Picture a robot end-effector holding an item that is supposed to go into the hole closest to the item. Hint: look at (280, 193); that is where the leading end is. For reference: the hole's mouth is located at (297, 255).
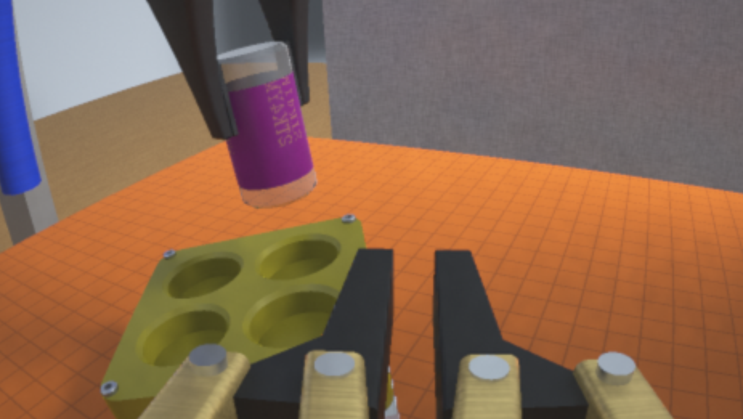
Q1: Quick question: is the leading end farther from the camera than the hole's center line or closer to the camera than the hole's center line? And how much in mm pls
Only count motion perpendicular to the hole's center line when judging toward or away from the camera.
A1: Farther, 1 mm
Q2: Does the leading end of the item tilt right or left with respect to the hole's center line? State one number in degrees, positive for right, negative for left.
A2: 0
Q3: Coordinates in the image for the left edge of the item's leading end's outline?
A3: (248, 202)
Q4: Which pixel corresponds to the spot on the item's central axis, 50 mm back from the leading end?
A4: (251, 74)
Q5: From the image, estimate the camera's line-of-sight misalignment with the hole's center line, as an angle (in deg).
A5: 63°
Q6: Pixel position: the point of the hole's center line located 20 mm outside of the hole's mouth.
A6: (285, 213)
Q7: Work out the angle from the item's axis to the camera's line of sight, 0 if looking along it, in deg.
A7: 69°
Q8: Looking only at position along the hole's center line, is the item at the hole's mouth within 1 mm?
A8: No
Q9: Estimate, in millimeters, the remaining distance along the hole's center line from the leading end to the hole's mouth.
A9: 28 mm
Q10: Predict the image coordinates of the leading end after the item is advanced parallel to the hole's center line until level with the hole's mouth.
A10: (296, 253)
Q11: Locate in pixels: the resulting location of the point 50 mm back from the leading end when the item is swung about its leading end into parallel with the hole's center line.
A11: (251, 74)
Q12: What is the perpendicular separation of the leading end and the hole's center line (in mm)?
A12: 1 mm
